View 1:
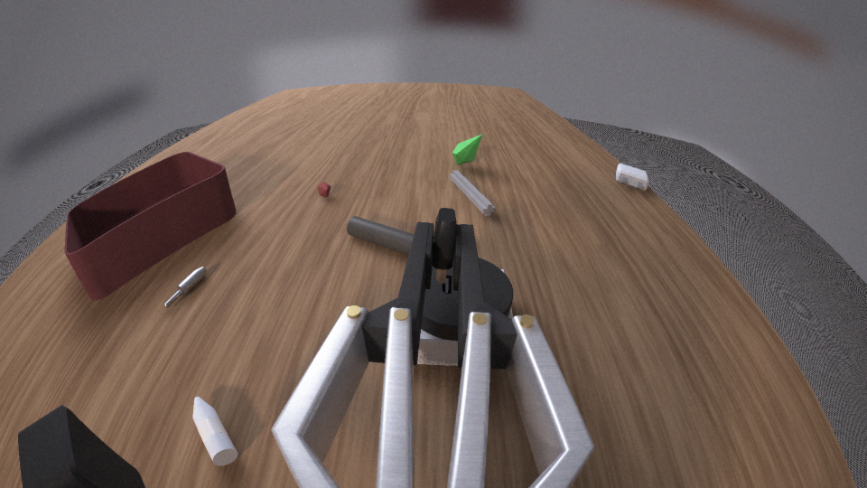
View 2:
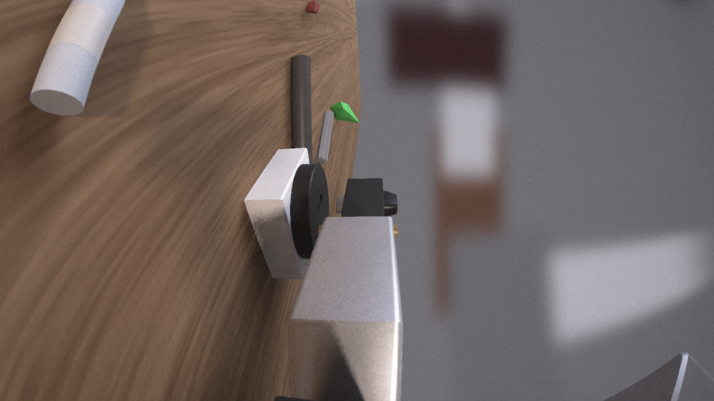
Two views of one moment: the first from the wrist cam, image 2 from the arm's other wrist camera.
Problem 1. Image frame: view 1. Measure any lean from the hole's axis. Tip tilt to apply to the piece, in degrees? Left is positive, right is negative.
-2°
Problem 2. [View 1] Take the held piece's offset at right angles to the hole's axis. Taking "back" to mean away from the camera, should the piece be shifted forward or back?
back
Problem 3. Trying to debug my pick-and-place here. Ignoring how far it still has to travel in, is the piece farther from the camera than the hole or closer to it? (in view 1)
Closer
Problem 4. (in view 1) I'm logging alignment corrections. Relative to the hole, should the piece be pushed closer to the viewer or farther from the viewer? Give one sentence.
It should be pushed farther from the viewer.
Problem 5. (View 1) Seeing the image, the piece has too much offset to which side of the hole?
The left
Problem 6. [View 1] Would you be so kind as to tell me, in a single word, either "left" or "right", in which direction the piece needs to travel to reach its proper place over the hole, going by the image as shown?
right
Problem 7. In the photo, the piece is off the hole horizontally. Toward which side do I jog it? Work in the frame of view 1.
The right side
